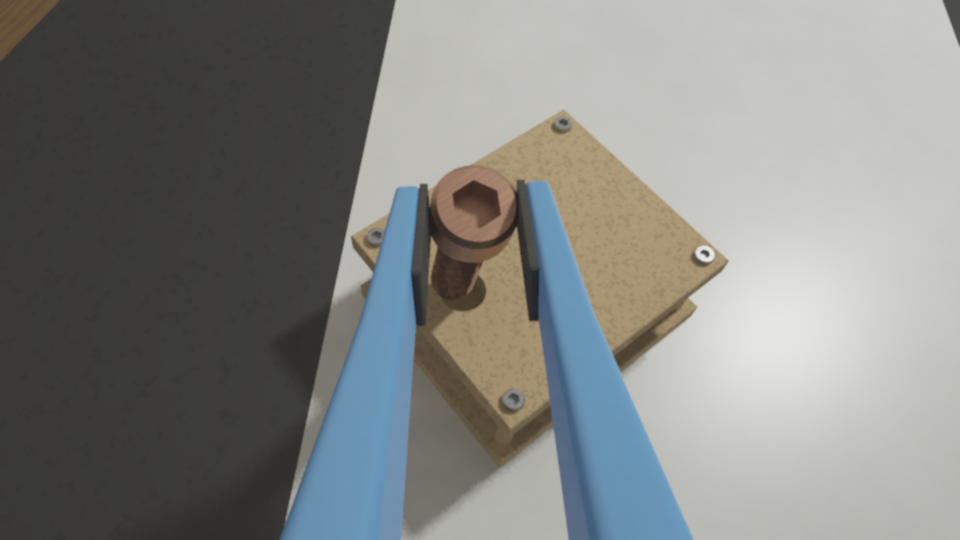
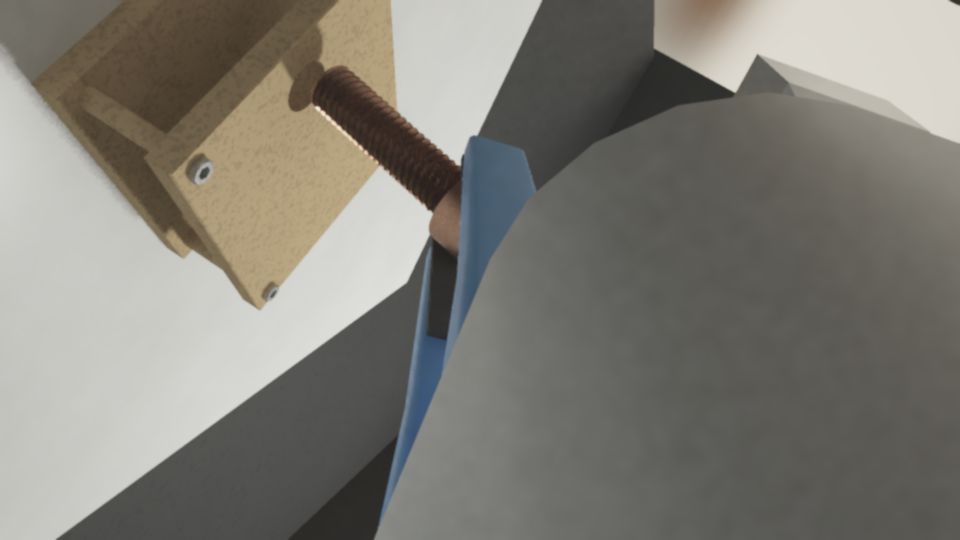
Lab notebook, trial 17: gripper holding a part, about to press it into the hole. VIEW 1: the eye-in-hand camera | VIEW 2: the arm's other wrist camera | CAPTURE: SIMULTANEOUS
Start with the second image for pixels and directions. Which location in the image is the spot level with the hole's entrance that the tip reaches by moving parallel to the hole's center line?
(310, 74)

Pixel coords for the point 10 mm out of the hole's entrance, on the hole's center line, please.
(341, 107)

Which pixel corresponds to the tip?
(330, 86)

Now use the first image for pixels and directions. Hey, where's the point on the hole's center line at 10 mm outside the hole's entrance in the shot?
(463, 272)

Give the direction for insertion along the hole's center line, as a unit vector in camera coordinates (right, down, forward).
[-0.04, 0.51, 0.86]

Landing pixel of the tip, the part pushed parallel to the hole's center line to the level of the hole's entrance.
(451, 289)

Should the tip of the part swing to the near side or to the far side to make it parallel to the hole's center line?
Near side

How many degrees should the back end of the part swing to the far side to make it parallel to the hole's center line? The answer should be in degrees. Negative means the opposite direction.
12

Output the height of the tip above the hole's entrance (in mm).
5.6

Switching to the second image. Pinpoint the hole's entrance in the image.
(306, 86)

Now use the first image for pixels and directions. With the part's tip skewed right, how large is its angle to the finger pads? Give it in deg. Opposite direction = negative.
-8

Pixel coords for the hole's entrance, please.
(462, 290)

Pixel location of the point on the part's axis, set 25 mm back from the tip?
(462, 249)

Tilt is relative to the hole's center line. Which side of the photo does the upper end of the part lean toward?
The right.

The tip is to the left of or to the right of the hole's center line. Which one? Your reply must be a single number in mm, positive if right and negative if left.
-3.1

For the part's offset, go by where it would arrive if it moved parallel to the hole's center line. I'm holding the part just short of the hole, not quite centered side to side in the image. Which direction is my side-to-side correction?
Rightward.

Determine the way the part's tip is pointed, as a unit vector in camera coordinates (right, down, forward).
[-0.13, 0.31, 0.94]

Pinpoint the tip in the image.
(451, 280)

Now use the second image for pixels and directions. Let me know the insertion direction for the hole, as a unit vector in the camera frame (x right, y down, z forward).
[-0.84, -0.52, 0.16]

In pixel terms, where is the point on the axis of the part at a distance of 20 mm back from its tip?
(388, 138)

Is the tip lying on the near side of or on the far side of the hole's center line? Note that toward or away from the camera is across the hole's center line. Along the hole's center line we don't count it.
Near side
